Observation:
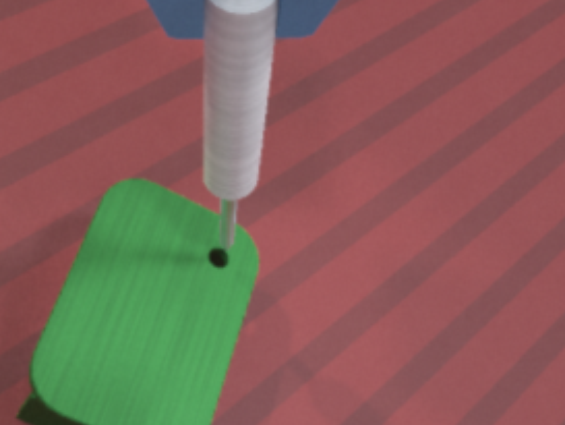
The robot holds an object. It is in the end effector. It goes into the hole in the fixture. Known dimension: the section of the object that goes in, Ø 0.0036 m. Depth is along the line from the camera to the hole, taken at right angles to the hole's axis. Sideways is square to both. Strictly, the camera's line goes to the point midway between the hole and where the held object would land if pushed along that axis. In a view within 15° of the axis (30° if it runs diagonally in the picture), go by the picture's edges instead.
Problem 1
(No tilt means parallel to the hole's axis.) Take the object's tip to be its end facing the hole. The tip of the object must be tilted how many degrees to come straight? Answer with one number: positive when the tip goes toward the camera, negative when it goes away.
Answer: +14.1°
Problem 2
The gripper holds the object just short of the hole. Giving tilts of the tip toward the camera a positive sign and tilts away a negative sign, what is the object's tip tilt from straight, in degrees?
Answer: -14.1°
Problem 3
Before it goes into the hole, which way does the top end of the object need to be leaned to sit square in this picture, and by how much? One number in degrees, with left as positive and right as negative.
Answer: -15.9°
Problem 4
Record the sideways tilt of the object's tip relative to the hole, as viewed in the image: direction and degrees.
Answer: Right, 15.9°
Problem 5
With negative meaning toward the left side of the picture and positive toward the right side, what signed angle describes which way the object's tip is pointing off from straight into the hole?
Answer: +15.9°
